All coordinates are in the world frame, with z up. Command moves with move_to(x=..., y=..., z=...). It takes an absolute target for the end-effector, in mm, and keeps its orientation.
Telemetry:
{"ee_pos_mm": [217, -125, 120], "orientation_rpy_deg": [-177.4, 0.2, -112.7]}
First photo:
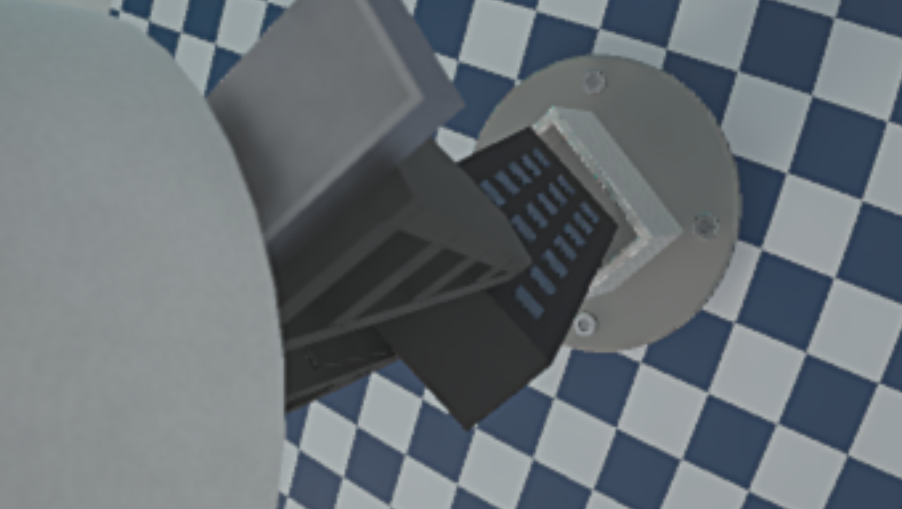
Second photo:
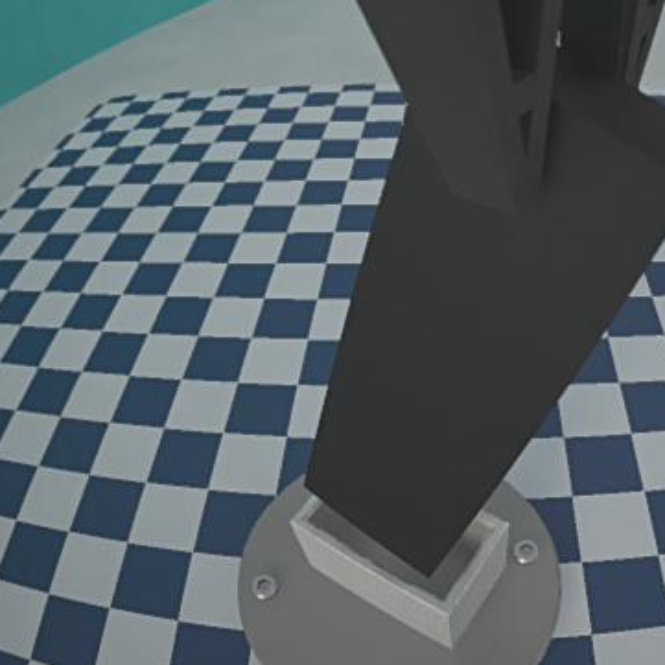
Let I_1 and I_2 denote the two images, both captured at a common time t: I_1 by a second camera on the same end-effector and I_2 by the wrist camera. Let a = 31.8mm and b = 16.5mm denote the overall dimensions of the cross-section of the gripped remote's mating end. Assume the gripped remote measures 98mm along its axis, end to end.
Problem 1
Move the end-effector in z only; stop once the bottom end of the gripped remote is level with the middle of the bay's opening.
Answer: move_to(x=217, y=-125, z=114)

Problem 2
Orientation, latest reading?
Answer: [-177.4, 0.2, -112.7]
